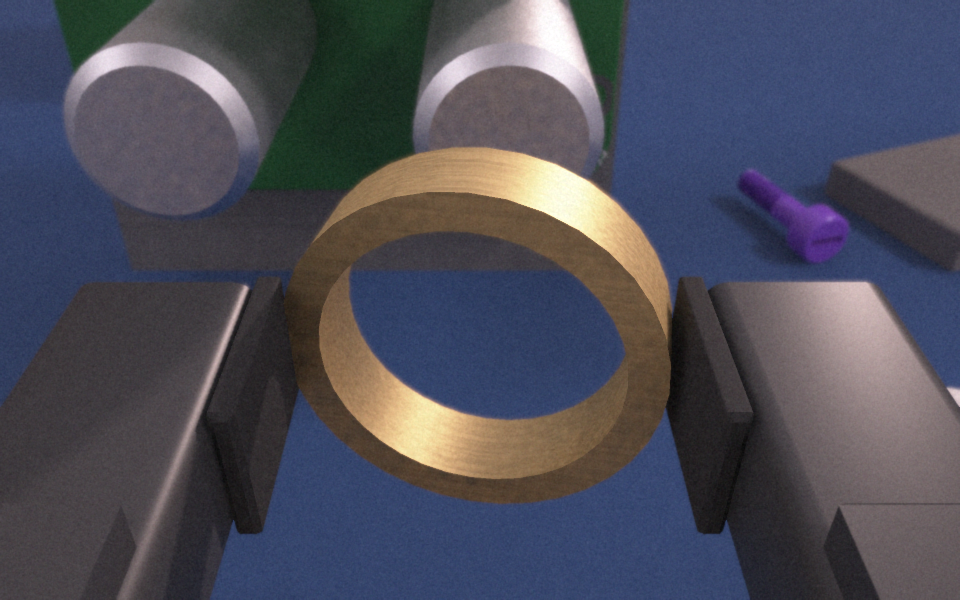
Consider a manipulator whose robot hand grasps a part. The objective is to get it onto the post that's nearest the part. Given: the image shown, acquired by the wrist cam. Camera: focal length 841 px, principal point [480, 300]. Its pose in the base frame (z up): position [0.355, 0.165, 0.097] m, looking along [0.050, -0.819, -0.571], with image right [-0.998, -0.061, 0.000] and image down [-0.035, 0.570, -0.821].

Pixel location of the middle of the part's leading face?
[487, 312]

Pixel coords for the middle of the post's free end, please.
[508, 144]

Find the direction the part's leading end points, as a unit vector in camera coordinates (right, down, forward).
[0.20, -0.57, 0.80]

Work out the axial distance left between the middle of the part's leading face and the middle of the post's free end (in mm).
37 mm

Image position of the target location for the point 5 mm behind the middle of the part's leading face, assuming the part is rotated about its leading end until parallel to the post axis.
[487, 348]

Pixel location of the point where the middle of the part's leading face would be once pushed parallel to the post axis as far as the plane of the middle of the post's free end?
[485, 134]

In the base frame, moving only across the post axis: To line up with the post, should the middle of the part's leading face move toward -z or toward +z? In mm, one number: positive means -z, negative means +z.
1

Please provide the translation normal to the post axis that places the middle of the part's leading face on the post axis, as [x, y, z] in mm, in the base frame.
[-2.9, -0.2, -1.3]

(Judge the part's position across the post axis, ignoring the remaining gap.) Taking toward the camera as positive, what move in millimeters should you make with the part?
-1 mm

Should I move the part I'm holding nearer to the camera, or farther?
I should move it farther.

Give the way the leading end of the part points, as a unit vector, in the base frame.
[-0.14, -0.99, 0.01]
